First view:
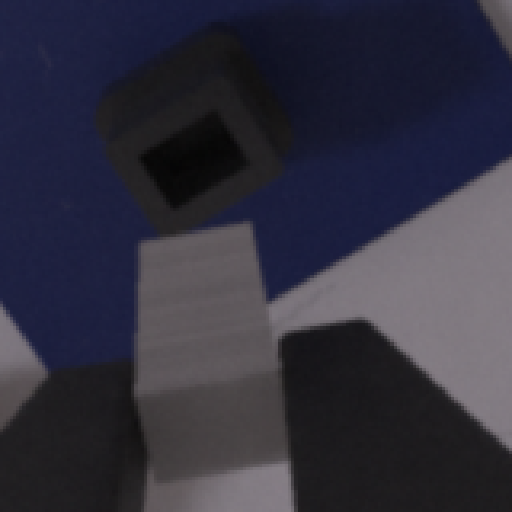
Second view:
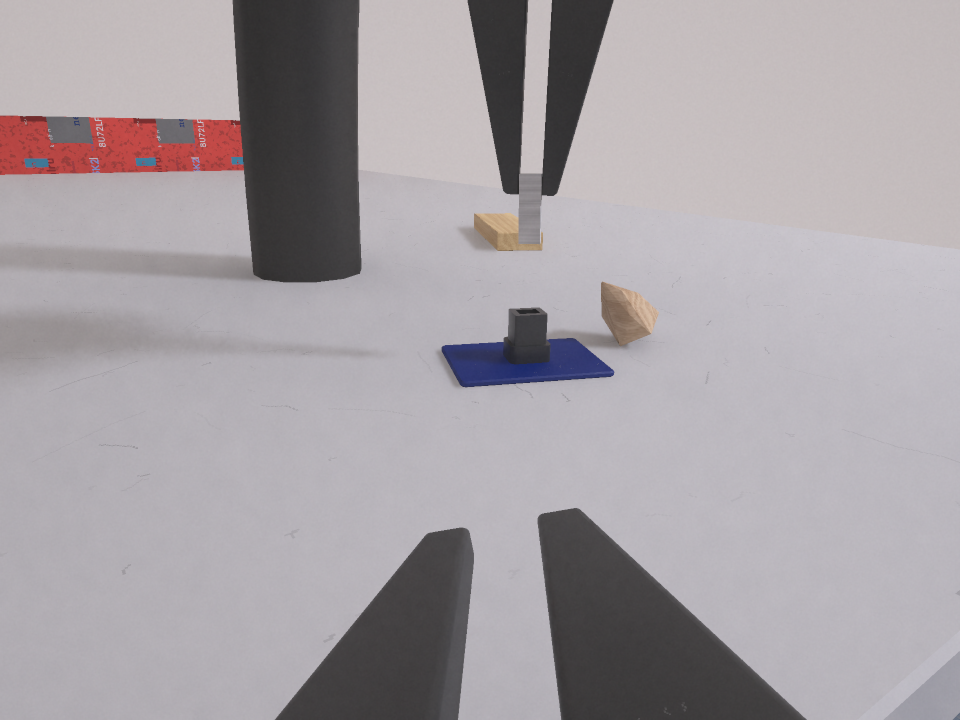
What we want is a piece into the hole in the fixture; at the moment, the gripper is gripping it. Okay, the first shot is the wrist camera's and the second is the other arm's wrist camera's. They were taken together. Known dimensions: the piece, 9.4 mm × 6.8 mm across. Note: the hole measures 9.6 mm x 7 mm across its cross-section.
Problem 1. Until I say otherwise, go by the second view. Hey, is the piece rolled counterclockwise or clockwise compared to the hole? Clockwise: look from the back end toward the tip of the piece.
Clockwise

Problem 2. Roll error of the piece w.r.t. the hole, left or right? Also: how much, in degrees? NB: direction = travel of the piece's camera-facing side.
Left, 21.3°
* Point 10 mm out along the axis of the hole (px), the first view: (193, 187)
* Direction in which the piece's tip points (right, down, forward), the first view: [0.00, -0.17, 0.98]
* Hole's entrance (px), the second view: (527, 311)

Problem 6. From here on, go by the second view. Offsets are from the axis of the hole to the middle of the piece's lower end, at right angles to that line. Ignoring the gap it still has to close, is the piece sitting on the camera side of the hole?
No

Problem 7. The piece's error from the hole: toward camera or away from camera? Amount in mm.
Away from camera, 1.3 mm.
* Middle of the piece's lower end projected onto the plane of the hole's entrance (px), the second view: (527, 310)
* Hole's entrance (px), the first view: (193, 160)
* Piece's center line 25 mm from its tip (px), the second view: (530, 184)

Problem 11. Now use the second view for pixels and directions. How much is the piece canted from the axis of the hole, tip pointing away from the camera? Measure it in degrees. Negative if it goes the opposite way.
-1.6

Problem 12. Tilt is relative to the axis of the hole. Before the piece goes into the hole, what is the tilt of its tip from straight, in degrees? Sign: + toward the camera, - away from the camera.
+1.6°
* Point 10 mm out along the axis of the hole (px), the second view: (528, 289)
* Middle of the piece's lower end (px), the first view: (202, 269)
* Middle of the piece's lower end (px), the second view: (529, 243)
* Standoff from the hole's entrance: 0.0306 m
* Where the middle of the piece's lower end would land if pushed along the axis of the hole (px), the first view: (201, 171)

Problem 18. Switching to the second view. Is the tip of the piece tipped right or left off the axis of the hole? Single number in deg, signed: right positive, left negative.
+1.2

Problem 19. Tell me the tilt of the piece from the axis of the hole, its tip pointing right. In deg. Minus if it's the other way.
+1.2
